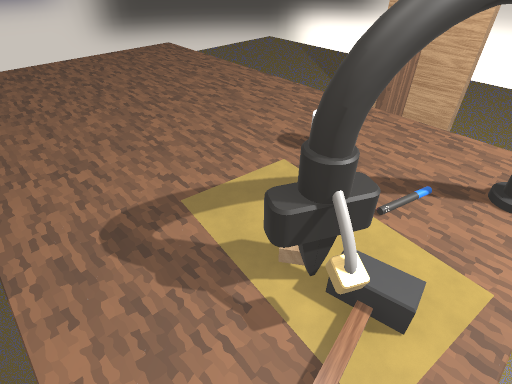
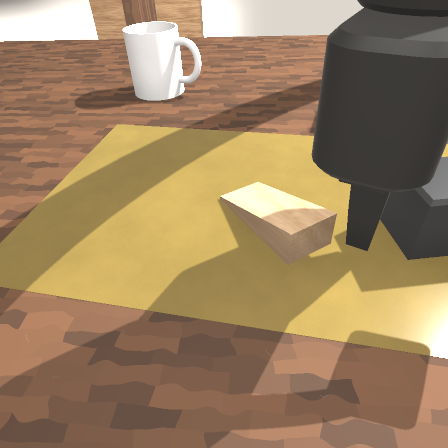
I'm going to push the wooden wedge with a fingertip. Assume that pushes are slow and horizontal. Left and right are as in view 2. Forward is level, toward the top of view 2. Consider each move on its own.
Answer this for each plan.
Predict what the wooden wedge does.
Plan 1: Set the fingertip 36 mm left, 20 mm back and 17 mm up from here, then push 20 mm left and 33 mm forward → It slides, and turns clockwise by about 15° (seen from above).
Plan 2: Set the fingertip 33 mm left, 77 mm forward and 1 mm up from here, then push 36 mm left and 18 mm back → It slides, and turns counterclockwise by about 25° (seen from above).
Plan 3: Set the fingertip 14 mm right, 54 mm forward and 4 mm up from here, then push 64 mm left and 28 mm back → It slides, and turns clockwise by about 20° (seen from above).
